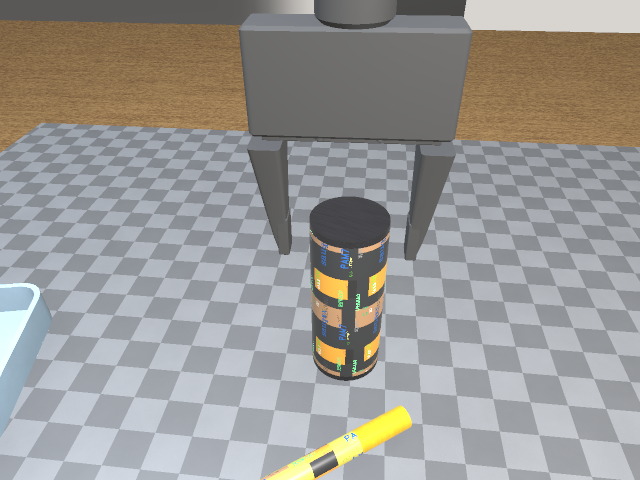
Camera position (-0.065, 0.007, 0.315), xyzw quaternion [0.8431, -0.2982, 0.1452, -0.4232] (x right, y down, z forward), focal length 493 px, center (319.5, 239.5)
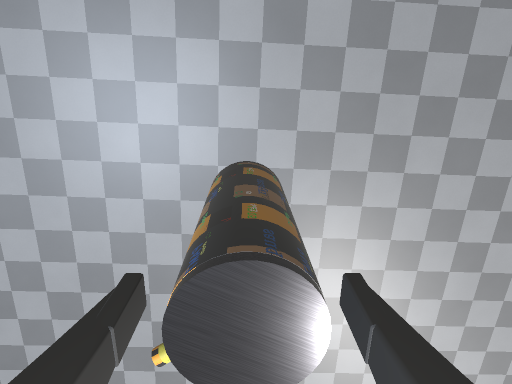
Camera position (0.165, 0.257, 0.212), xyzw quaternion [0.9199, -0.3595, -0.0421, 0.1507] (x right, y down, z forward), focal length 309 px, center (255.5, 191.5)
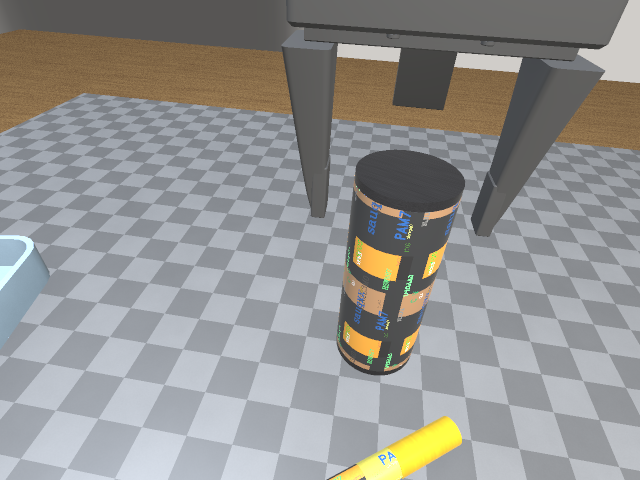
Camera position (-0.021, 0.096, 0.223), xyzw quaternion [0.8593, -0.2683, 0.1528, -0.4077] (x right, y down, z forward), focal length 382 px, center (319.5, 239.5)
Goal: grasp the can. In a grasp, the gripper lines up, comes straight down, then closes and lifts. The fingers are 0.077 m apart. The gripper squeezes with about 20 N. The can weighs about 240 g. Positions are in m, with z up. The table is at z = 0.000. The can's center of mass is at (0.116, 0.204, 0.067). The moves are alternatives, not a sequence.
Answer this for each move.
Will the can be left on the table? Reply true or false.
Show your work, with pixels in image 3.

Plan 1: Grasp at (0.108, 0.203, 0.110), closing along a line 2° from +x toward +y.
Open fingertips: (334, 245) and (438, 196)
Their height above the table: 0.110 m
Way in: clear.
The fingers overlap it by 0.024 m from their tips.
Width at the pads: 0.053 m
Once gripped, the pads press on it head-on.
Weight: about 240 g
Center of mass: (388, 273), 0.002 m horizontally from the middle of where it's gripped
The pads can hold that.
Answer: false

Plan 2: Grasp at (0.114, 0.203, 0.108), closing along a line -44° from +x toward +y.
Open fingertips: (326, 210) and (472, 227)
Their height above the table: 0.108 m
Way in: clear.
The fingers overlap it by 0.026 m from their tips.
Width at the pads: 0.052 m
Once gripped, the pads press on it head-on.
Weight: about 240 g
Center of mass: (388, 273), 0.002 m horizontally from the middle of where it's gripped
The pads can hold that.
Answer: false

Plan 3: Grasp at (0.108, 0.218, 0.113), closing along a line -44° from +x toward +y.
Open fingertips: (302, 192) and (445, 208)
Their height above the table: 0.113 m
Way in: a finger hits the can at (458, 179).
Answer: true

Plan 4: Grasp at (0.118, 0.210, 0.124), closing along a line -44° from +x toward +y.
Open fingertips: (326, 176) and (475, 192)
Their height above the table: 0.124 m
Way in: clear.
The fingers overlap it by 0.010 m from their tips.
Width at the pads: 0.052 m
Once gripped, the pads press on it head-on.
Weight: about 240 g
Center of mass: (388, 273), 0.006 m horizontally from the middle of where it's gripped
The pads can hold that.
Answer: false

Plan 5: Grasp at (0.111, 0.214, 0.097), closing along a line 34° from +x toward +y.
Open fingertips: (358, 269) and (392, 193)
Their height above the table: 0.097 m
Way in: clear.
The fingers overlap it by 0.037 m from their tips.
Width at the pads: 0.051 m
Once gripped, the pads press on it about 10° from head-on.
Weight: about 240 g
Center of mass: (388, 273), 0.011 m horizontally from the middle of where it's gripped
The pads can hold that.
Answer: false

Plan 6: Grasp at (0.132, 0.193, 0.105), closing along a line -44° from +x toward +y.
Open fingertips: (363, 213) and (508, 229)
Their height above the table: 0.105 m
Way in: a finger hits the can at (369, 160).
Answer: true

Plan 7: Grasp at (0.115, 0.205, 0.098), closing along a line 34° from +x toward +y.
Open fingertips: (376, 275) and (406, 196)
Their height above the table: 0.098 m
Way in: clear.
The fingers overlap it by 0.036 m from their tips.
Width at the pads: 0.052 m
Once gripped, the pads press on it head-on.
Weight: about 240 g
Center of mass: (388, 273), 0.003 m horizontally from the middle of where it's gripped
The pads can hold that.
Answer: false

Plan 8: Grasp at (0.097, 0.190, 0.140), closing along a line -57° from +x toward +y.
Open fingertips: (321, 167) and (497, 206)
Their height above the table: 0.140 m
Way in: clear.
Between the pads: nothing. They close 0.006 m short of it.
Answer: true
